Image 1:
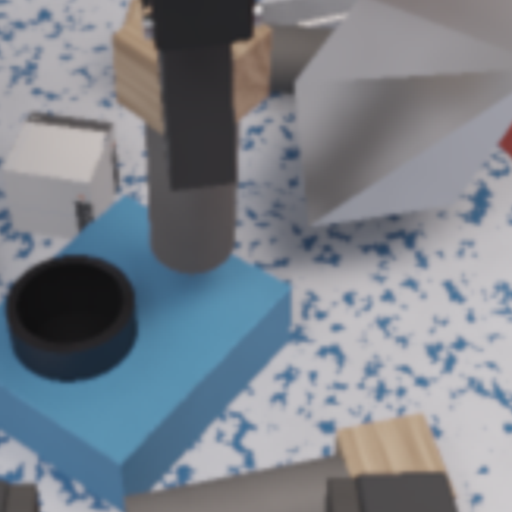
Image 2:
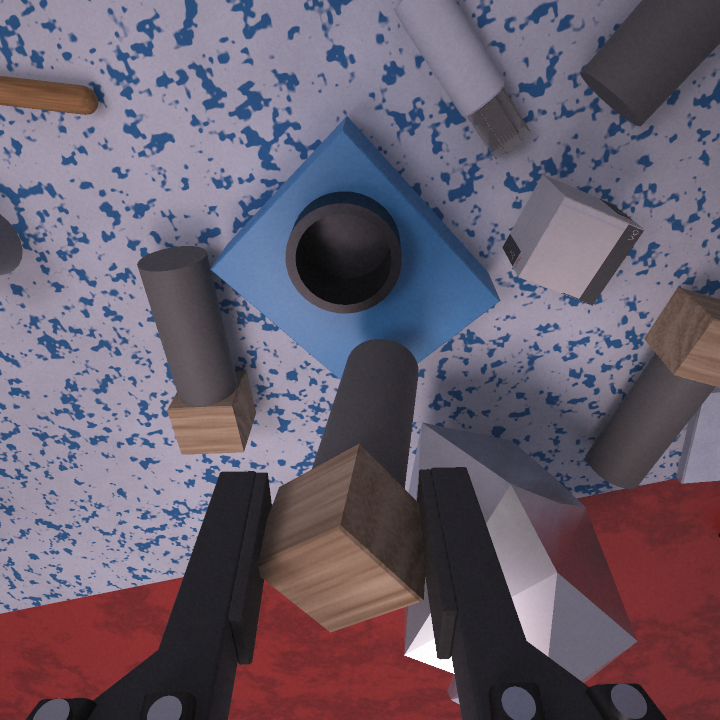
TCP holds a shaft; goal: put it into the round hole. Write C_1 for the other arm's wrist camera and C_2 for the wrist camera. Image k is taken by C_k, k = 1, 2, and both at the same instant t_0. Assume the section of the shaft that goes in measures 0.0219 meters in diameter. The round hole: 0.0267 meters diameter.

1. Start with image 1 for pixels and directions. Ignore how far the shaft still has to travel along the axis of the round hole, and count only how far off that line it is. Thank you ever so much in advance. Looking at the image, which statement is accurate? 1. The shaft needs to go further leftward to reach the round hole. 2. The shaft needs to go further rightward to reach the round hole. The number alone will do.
1
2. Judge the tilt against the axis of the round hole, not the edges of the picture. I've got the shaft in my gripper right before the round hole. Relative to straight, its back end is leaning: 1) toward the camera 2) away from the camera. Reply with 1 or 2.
1
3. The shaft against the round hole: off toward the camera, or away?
away
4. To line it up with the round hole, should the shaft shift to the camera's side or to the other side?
the camera's side
